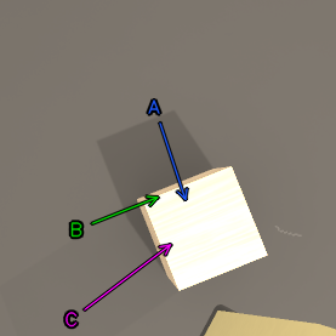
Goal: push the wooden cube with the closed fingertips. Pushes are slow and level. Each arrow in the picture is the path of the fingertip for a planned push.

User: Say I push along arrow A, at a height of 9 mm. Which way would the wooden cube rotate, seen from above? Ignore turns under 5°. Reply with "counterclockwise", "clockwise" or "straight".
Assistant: straight
